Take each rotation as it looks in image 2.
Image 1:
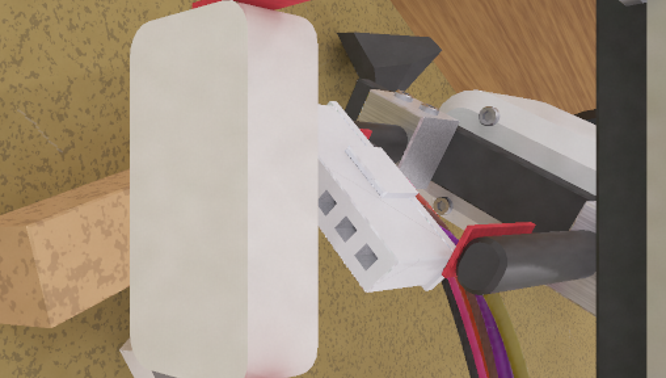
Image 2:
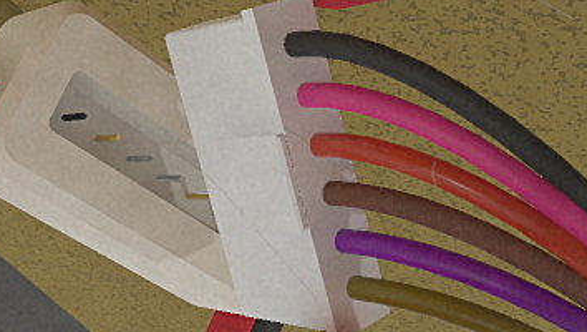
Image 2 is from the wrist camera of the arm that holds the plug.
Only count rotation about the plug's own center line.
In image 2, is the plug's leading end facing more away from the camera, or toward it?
Away

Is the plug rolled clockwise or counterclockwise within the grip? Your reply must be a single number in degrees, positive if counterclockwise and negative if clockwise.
+18
